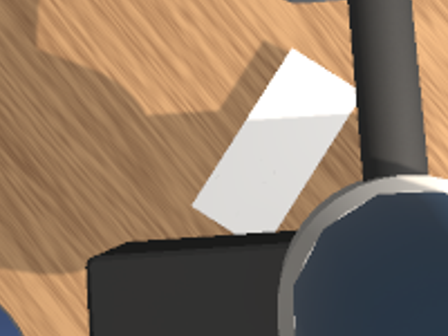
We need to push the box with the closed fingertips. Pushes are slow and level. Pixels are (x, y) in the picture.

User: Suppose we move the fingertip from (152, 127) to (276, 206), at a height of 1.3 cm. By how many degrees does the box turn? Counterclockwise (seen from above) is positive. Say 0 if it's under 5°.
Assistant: 52
